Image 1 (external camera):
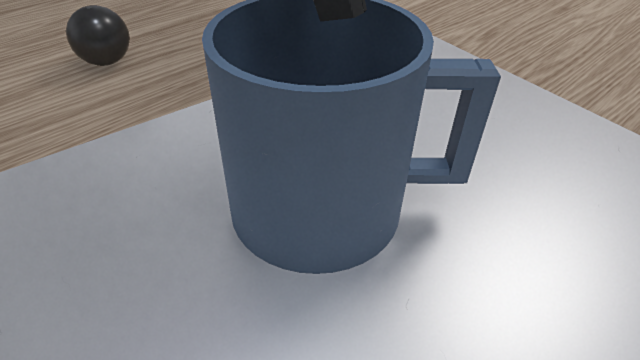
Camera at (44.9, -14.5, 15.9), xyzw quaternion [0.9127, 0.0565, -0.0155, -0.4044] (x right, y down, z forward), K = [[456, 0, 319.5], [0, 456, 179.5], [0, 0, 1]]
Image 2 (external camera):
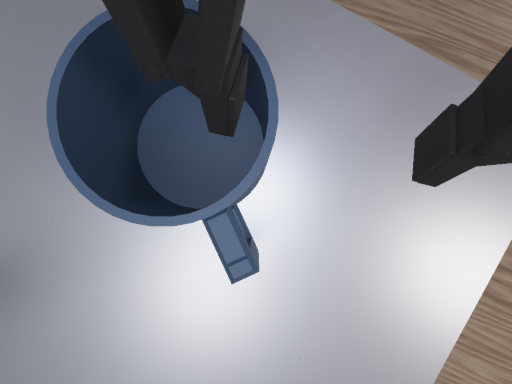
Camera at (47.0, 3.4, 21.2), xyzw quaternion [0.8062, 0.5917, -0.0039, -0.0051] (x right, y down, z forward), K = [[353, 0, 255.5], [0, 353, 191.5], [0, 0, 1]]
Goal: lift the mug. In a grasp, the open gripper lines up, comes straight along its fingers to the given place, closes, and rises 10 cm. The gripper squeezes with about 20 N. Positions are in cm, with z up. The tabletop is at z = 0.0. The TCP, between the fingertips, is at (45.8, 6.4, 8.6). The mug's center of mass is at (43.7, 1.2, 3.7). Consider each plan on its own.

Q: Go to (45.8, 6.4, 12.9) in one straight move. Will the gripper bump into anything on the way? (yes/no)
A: no

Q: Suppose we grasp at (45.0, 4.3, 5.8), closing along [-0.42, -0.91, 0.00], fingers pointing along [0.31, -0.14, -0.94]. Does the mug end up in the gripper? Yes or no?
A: Yes

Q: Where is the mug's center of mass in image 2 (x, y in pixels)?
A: (194, 146)

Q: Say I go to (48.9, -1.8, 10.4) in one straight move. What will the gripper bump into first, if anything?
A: Nothing

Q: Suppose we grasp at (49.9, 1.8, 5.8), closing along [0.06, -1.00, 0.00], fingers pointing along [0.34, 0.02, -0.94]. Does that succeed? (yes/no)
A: yes

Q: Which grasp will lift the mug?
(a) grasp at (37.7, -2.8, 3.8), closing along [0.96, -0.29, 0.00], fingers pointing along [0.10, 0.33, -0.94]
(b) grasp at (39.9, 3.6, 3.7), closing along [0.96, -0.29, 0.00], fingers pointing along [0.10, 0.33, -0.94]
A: (b)

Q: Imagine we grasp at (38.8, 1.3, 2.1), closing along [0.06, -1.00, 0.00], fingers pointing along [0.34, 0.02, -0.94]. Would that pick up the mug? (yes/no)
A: no

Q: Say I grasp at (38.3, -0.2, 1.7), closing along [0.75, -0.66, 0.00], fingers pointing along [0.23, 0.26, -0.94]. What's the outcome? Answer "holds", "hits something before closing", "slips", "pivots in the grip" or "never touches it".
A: hits something before closing

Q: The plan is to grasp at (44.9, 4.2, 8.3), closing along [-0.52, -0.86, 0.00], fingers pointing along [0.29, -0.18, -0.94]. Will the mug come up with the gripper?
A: Yes.

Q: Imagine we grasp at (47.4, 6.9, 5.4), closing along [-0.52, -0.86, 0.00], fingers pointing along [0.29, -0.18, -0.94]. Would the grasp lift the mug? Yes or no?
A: No

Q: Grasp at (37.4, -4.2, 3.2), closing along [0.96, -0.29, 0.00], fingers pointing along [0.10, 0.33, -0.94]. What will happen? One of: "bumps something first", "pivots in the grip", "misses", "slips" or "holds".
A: misses

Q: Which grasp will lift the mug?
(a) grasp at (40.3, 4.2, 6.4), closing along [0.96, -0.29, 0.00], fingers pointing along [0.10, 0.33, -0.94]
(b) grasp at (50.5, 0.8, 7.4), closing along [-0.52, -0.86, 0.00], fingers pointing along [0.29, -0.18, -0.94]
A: (a)
